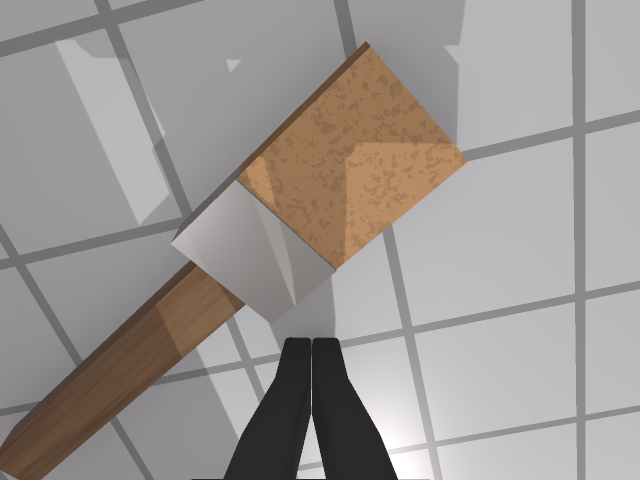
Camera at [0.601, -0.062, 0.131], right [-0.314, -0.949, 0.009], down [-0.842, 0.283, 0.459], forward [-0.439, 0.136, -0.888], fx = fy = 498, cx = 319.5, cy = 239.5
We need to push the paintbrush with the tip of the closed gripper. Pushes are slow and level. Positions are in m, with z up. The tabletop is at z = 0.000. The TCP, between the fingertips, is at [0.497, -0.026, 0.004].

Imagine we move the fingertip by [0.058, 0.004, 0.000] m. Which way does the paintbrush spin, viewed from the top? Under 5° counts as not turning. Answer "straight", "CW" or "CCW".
CCW
